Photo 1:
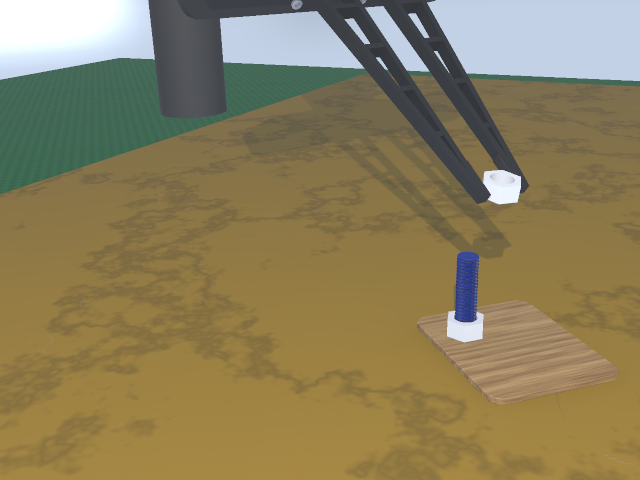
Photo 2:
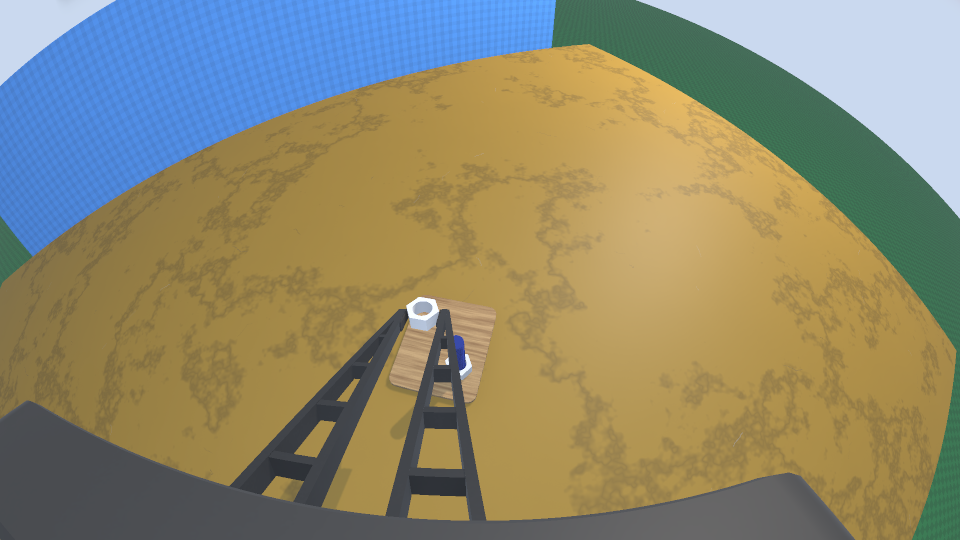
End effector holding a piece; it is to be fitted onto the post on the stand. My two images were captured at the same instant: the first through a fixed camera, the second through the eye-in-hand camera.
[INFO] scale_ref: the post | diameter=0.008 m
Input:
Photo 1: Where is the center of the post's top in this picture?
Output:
[468, 255]

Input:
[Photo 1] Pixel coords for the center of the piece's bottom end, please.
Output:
[498, 195]

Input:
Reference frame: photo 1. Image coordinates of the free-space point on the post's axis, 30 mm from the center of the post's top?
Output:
[471, 174]

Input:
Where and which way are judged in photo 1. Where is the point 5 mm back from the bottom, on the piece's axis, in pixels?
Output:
[501, 183]

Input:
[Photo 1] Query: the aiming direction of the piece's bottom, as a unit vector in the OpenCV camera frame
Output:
[-0.06, 0.86, 0.51]

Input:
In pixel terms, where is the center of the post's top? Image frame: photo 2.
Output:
[455, 341]

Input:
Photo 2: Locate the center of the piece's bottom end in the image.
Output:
[423, 319]

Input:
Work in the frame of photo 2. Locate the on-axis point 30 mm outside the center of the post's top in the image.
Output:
[452, 307]

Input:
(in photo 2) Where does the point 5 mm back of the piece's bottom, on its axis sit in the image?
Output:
[422, 311]

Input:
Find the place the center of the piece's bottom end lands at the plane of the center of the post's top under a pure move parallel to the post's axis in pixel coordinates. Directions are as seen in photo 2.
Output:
[429, 340]

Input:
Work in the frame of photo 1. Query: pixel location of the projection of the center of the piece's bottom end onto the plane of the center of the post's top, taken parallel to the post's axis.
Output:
[496, 248]

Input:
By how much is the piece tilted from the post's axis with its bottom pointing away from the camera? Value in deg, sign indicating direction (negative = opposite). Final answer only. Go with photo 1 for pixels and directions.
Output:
9

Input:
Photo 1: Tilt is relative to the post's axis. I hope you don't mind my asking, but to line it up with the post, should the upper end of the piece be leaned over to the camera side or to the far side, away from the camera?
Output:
Far side

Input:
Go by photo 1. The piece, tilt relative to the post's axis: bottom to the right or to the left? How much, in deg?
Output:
8° left

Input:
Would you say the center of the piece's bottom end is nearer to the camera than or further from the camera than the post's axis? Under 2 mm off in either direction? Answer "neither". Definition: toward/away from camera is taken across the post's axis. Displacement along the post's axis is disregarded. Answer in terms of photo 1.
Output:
Further

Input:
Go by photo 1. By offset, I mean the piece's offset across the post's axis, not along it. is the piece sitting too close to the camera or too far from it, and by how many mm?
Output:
too far from the camera, 8.6 mm

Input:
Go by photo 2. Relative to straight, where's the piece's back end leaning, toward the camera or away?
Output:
It's leaning away from the camera.

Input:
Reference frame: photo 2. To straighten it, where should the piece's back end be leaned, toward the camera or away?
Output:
It should be leaned toward the camera.

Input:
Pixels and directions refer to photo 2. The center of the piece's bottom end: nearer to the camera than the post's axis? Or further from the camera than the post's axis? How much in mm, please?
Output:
3.1 mm further

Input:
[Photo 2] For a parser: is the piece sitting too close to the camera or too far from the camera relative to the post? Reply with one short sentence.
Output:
It is too far from the camera.
